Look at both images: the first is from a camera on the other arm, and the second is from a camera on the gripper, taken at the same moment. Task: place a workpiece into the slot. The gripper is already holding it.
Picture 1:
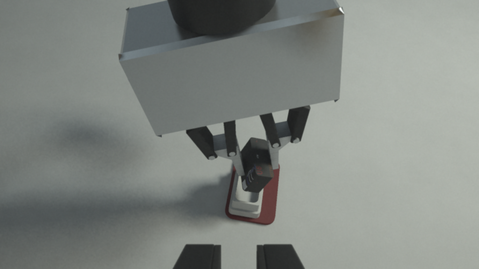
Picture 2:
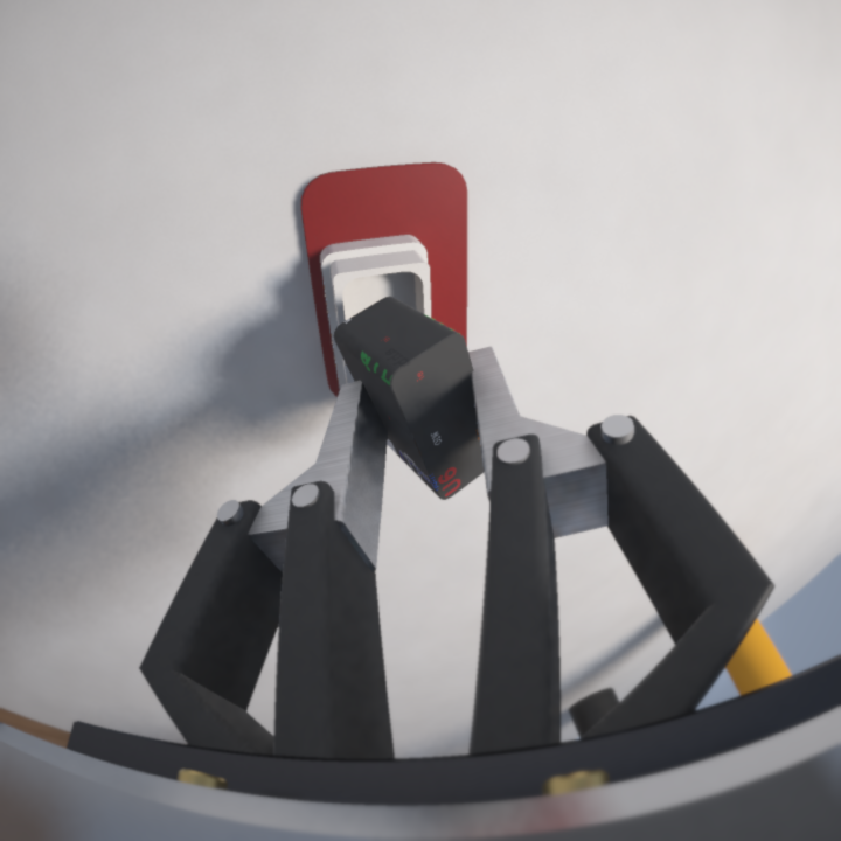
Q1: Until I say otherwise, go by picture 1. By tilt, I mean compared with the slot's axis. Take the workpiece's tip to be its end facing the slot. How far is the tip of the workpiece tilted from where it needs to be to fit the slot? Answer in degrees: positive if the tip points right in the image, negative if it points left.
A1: -18.8°
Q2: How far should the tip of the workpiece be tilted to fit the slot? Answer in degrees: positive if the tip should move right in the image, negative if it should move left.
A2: +18.8°
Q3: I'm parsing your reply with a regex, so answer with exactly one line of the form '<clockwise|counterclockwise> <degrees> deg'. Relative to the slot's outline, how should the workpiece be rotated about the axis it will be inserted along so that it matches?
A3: clockwise 15.6 deg
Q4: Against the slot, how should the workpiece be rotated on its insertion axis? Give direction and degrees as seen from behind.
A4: Clockwise 15.6°
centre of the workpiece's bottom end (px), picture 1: (248, 172)
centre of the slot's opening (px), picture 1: (249, 181)
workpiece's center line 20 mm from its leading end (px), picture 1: (259, 159)
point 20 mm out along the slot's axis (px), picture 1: (252, 167)
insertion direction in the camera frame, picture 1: [-0.09, 0.66, 0.75]
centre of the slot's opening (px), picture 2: (388, 348)
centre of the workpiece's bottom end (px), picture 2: (389, 375)
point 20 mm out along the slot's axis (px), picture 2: (405, 392)
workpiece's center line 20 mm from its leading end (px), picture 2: (439, 416)
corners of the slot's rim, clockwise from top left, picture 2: (340, 280), (422, 269), (427, 406), (359, 418)
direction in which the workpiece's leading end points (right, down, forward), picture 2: [-0.54, -0.47, 0.70]
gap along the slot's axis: 12.3 mm
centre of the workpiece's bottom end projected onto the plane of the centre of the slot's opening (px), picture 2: (380, 350)
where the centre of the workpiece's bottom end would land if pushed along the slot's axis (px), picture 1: (247, 181)
